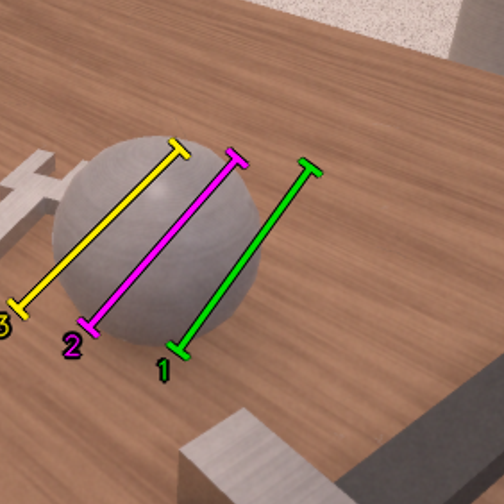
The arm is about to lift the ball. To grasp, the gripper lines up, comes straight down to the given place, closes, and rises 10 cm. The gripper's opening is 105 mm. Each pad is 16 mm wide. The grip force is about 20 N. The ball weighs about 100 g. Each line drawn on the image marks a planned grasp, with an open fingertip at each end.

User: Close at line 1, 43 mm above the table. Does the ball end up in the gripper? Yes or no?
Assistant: No
